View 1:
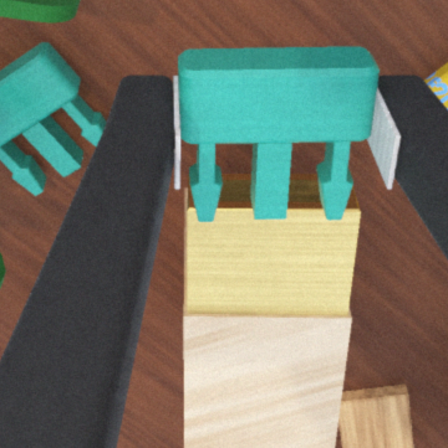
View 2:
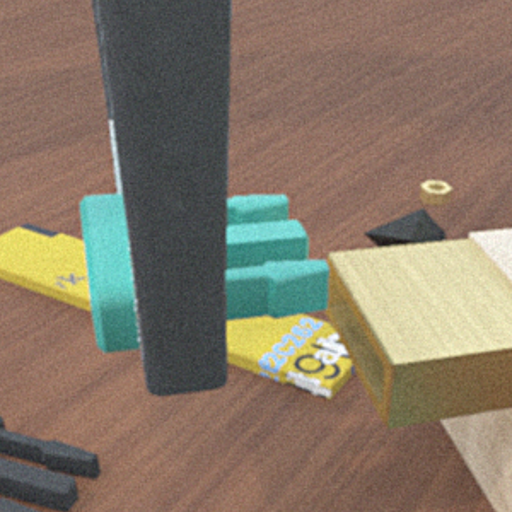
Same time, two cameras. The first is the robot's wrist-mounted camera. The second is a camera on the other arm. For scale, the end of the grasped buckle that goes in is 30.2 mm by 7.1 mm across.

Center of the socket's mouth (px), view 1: [271, 190]
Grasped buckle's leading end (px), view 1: [268, 209]
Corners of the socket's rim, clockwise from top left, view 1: [200, 179], [339, 180], [345, 202], [200, 201]
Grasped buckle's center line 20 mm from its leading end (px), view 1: [273, 121]
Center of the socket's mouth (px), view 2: [354, 335]
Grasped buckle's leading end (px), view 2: [304, 248]
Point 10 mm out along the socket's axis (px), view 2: [300, 342]
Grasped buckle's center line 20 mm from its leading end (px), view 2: [176, 260]
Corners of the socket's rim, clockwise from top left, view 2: [330, 273], [385, 368], [381, 406], [329, 308]
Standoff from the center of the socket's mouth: 10.6 mm
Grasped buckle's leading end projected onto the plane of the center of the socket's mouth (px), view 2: [367, 242]
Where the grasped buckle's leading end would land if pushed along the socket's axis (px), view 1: [265, 252]

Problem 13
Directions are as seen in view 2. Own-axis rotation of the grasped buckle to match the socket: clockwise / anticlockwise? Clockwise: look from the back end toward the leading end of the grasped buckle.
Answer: Clockwise

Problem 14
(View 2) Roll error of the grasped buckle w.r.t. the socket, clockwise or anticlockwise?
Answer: Anticlockwise

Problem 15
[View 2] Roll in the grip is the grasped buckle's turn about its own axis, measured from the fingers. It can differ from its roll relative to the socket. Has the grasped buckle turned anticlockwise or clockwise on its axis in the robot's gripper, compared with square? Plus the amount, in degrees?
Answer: 0 deg

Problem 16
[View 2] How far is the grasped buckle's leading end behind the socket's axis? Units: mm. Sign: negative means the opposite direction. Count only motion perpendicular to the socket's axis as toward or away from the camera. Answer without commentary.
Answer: -13.5

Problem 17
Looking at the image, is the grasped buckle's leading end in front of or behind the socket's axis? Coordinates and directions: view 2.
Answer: In front
